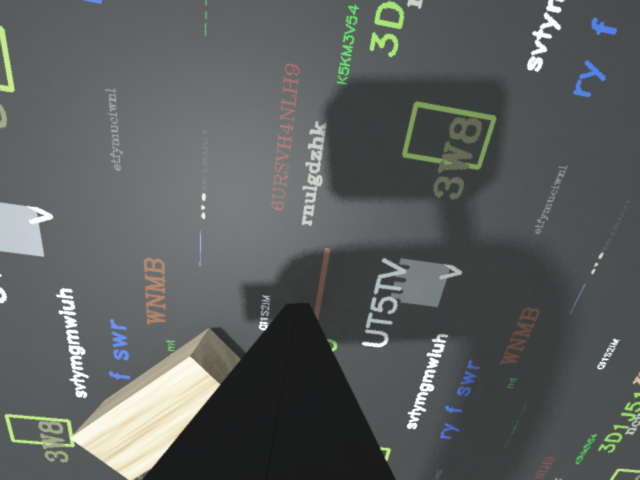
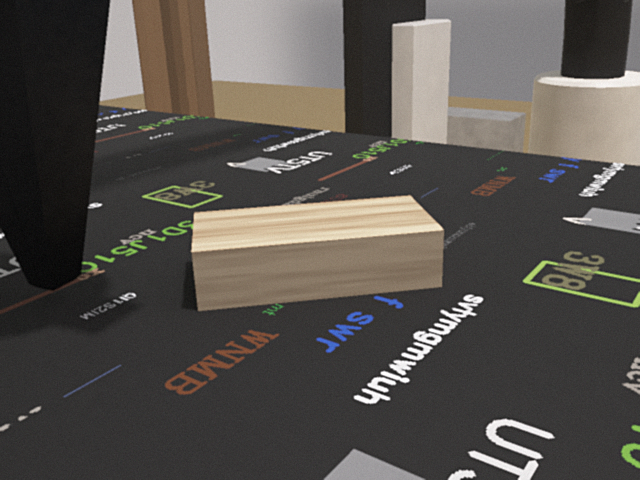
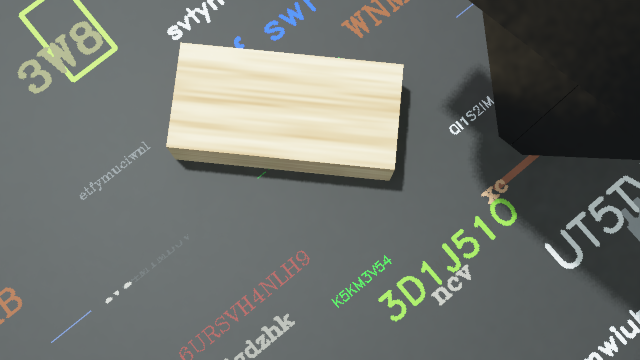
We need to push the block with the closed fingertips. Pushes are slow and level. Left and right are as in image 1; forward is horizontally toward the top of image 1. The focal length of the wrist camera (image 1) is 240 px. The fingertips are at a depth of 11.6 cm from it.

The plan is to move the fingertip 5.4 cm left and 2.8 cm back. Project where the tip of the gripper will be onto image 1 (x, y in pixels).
[194, 360]

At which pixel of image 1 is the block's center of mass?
[169, 404]

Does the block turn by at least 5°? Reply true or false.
true
